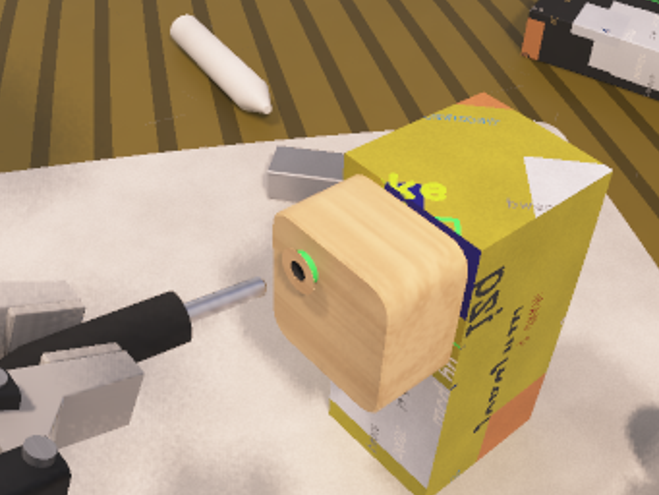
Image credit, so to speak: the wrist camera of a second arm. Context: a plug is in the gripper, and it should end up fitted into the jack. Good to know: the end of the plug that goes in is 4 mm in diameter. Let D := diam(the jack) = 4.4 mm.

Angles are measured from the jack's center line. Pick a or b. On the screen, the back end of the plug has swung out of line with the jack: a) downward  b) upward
b

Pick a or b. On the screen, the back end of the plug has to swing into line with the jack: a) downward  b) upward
a

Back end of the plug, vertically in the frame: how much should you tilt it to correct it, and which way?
7°, down

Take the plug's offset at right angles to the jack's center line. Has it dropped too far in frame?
No

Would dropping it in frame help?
Yes

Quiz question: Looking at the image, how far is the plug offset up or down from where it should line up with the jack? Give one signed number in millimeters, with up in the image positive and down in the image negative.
+0.8 mm

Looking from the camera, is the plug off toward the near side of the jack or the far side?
Far side
